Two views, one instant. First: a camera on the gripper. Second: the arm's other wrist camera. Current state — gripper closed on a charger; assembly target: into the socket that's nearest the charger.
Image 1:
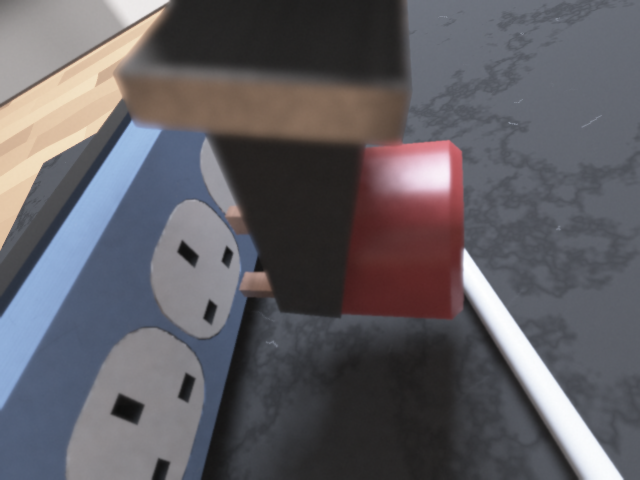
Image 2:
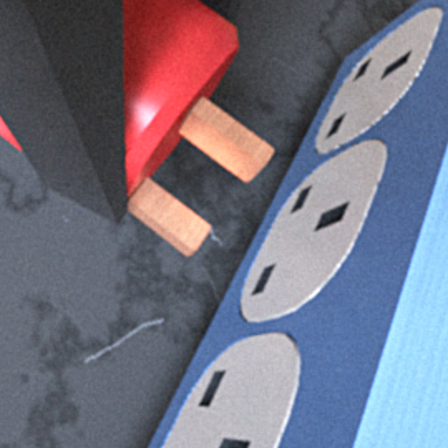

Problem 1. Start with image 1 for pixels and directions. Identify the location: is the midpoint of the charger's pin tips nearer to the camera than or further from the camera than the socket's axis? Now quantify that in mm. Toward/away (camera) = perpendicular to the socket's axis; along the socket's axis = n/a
1.0 mm nearer

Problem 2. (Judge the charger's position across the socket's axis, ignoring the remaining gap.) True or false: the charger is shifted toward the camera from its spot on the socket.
True

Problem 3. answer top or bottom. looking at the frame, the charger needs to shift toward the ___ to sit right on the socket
bottom

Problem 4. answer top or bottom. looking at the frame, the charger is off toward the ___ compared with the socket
top

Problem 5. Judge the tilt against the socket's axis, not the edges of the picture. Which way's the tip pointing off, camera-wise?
Toward the camera.

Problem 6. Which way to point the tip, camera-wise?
Away from the camera.

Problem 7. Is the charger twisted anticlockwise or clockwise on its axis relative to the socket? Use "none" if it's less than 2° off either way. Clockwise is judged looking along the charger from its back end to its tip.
none
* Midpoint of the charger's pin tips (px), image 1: [242, 236]
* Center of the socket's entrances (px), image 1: [202, 267]
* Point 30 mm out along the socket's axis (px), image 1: [284, 253]
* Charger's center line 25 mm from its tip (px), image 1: [320, 235]
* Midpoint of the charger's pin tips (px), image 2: [245, 183]
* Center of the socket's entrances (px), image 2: [308, 226]
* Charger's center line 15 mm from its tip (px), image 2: [182, 136]
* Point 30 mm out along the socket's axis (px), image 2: [192, 137]
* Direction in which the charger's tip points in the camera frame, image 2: [0.79, 0.59, -0.14]
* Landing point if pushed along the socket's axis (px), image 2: [317, 238]
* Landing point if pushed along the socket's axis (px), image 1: [196, 245]
